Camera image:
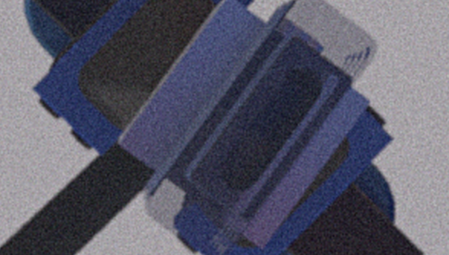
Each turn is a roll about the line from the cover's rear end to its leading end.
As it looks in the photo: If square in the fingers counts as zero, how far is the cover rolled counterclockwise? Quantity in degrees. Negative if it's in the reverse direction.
+8
